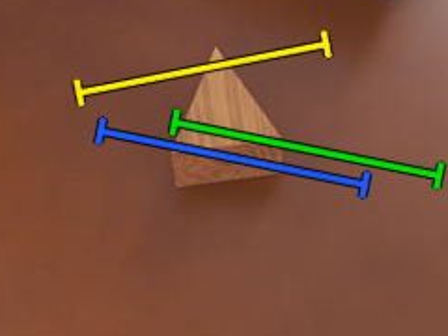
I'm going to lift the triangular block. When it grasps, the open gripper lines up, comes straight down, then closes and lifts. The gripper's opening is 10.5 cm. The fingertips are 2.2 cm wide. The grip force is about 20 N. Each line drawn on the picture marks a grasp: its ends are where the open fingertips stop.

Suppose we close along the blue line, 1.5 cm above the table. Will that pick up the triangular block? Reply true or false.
true
